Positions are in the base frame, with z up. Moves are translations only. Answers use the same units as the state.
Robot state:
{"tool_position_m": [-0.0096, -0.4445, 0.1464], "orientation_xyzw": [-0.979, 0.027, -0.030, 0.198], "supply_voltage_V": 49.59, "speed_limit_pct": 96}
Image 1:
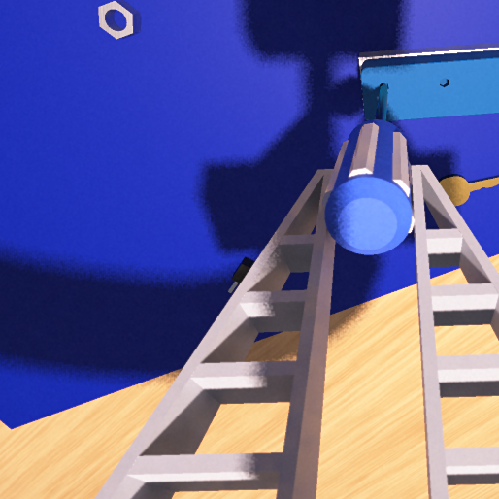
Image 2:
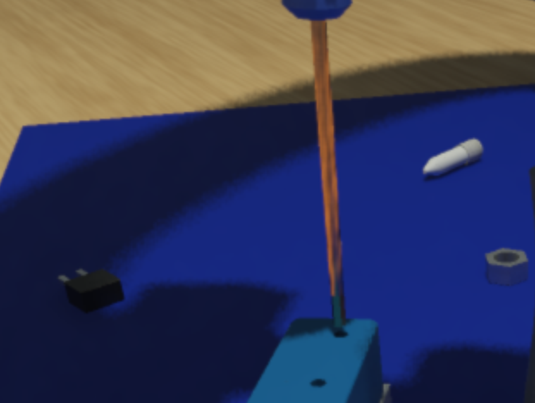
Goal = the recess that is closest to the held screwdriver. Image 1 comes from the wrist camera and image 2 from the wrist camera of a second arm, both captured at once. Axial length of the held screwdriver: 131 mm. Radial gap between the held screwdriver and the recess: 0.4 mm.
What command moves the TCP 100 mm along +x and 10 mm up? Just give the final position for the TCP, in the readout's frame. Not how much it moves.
[0.0904, -0.4445, 0.1564]
